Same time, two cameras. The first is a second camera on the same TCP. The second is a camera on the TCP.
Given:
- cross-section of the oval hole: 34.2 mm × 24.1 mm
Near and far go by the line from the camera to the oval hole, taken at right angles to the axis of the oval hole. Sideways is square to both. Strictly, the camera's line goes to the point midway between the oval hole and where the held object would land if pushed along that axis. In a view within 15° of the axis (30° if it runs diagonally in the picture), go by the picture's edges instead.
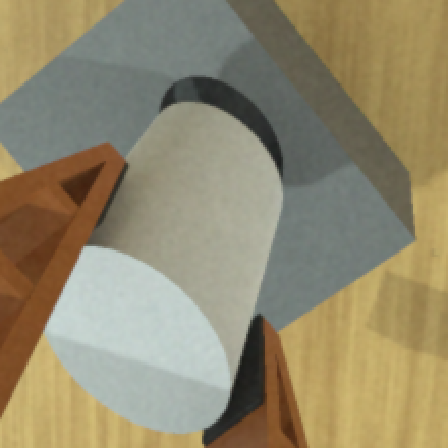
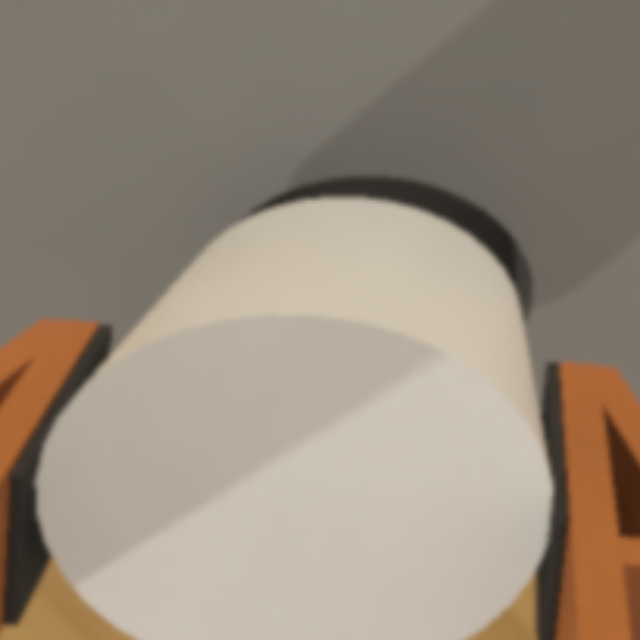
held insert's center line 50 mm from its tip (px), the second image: [302, 479]
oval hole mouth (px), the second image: [373, 288]

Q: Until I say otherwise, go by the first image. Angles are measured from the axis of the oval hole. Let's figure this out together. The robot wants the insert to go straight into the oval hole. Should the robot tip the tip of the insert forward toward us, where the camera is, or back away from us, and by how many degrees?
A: Back away from us, 5 degrees.

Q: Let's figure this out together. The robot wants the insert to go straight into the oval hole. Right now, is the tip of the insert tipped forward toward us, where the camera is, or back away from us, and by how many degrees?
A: Forward toward us, 5 degrees.
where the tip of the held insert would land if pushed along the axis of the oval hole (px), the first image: [227, 151]
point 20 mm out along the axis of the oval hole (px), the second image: [375, 347]
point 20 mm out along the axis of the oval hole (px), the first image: [199, 176]
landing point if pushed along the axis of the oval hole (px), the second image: [350, 287]
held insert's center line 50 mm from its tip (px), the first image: [141, 325]
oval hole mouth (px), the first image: [220, 142]

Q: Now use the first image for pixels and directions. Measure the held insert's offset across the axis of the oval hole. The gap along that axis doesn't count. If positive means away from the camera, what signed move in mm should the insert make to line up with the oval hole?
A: -0.9 mm

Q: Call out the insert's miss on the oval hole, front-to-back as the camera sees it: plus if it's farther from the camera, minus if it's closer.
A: +0.9 mm
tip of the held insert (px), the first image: [216, 170]
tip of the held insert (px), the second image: [350, 319]

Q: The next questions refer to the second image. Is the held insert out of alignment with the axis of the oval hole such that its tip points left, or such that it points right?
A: right
